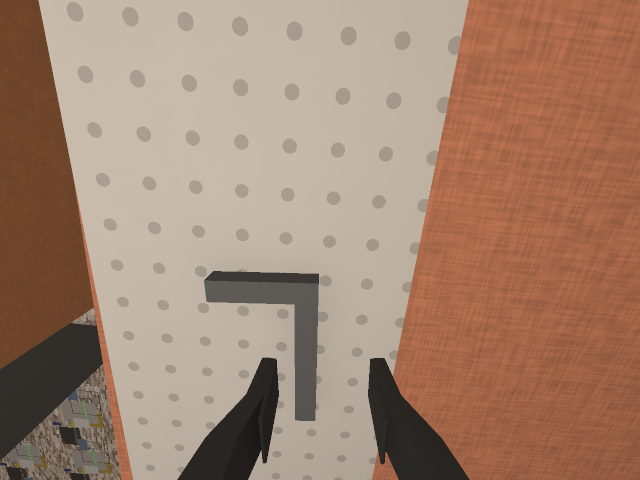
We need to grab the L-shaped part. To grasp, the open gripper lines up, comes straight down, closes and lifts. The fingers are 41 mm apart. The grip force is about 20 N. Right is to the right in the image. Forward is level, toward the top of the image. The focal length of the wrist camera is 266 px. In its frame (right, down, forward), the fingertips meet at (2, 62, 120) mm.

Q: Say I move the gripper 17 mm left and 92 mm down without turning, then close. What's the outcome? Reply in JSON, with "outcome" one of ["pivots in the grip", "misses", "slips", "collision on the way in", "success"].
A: {"outcome": "collision on the way in"}

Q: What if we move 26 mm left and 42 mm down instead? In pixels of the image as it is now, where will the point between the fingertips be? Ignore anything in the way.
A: (280, 321)

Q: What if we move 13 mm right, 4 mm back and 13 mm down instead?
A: (349, 363)

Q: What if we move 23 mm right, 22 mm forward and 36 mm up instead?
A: (400, 413)

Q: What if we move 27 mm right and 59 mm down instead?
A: (363, 306)

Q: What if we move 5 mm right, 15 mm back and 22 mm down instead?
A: (332, 366)

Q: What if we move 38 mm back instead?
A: (323, 438)

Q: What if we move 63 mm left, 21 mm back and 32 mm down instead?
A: (216, 362)
